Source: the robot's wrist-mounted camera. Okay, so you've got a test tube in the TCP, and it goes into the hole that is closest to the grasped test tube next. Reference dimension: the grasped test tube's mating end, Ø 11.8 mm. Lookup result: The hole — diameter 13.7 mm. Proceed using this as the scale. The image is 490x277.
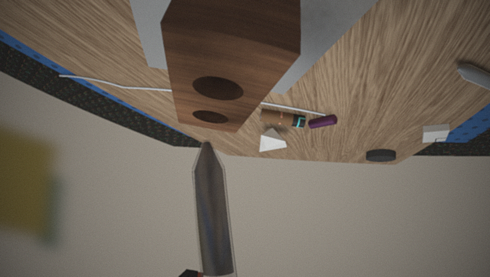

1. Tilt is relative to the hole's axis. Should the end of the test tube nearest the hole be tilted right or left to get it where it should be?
right
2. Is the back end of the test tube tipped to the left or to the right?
right
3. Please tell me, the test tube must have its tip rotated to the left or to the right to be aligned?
To the right.
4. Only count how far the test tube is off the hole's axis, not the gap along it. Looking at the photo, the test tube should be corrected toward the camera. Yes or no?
Yes
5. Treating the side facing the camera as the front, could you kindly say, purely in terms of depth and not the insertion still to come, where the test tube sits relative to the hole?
Behind it
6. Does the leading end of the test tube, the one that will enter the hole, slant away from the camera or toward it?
away
